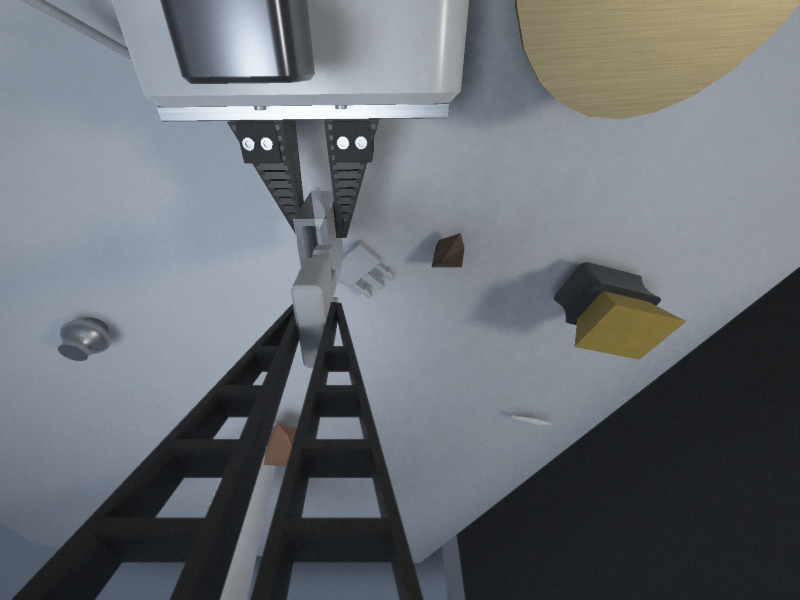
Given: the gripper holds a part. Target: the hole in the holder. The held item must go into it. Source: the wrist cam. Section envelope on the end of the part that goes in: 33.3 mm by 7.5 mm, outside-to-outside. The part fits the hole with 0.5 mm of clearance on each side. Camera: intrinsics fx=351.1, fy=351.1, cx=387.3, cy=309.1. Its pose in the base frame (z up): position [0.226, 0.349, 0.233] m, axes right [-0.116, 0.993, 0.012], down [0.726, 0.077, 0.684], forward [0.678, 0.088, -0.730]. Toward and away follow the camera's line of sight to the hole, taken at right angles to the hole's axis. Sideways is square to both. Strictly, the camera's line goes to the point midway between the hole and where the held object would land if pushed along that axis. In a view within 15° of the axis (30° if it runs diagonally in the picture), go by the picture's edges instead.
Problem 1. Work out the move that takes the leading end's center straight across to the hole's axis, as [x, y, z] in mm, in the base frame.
[0.9, -8.7, -0.1]

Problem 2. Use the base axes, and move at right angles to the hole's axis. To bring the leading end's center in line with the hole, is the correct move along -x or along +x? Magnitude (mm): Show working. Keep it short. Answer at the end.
Move right ≈ -8.1 mm, along [0.27, 0.96, 0.07]
Move farther from the camera ≈ 3.2 mm, along [0.95, -0.27, 0.14]
x: -8.1 × 0.27 + 3.2 × 0.95 = 0.9 mm
=> +x, 0.9 mm

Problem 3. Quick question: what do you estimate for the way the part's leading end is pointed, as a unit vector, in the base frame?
[0.15, 0.03, -0.99]

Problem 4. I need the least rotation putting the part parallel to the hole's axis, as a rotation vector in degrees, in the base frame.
[0, 0, 0]

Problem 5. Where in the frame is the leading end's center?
x=328, y=275

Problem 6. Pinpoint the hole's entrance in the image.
x=315, y=259

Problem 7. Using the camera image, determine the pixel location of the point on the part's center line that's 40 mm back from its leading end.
x=312, y=327

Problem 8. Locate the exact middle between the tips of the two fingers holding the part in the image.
x=318, y=309

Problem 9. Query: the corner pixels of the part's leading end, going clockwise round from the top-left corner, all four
x=316, y=244, x=333, y=244, x=338, y=302, x=323, y=302

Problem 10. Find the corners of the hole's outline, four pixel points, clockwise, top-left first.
x=301, y=226, x=319, y=226, x=327, y=288, x=311, y=289

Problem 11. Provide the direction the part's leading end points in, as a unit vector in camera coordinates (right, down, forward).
[0.00, -0.56, 0.83]

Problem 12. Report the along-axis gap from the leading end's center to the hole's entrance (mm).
16.3 mm

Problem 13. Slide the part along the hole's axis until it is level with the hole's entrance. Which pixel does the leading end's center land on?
x=332, y=259
